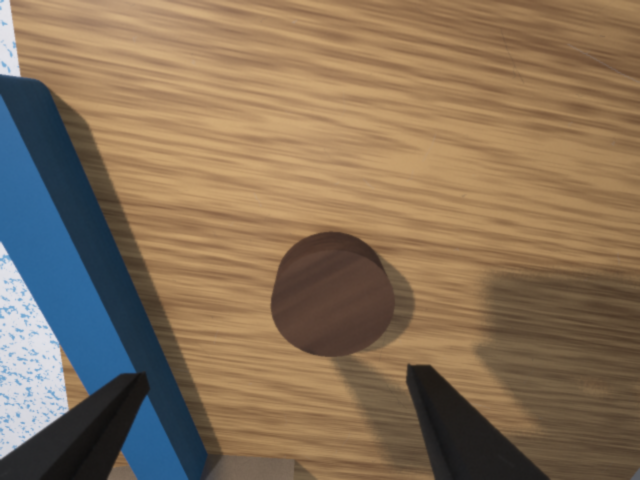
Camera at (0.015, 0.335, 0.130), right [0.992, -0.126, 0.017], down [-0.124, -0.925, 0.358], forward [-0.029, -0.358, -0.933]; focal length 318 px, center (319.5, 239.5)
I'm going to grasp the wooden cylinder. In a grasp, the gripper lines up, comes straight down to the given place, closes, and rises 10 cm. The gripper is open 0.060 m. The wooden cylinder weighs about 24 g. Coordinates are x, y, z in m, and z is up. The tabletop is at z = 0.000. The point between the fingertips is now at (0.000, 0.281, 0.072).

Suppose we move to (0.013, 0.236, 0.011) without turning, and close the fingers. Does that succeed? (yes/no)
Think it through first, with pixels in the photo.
Open fingertips: (272, 349) and (402, 345)
Their height above the table: 0.011 m
Way in: clear.
The fingers overlap it by 0.009 m from their tips.
They only catch its edge, so the first finger pushes it aside.
Answer: no

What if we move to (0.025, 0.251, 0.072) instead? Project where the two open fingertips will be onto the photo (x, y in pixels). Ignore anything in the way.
(279, 456) and (506, 449)

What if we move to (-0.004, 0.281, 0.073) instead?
(130, 382) and (389, 375)

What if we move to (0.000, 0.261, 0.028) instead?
(221, 331) and (376, 327)

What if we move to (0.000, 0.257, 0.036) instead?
(217, 353) and (381, 349)

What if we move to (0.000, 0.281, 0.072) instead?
(148, 379) and (406, 372)

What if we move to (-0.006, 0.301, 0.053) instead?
(140, 266) and (365, 260)

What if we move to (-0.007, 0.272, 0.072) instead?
(135, 411) and (382, 404)
